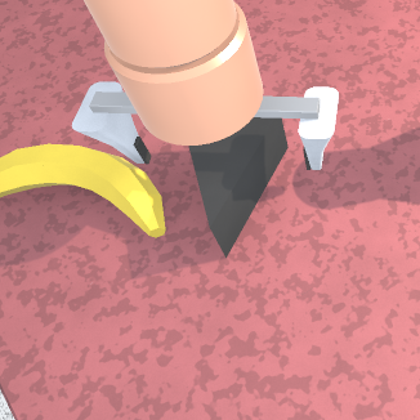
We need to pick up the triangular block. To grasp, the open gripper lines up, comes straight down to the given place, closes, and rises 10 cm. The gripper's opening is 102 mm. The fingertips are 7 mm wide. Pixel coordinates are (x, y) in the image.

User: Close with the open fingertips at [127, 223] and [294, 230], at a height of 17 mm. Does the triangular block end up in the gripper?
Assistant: Yes.
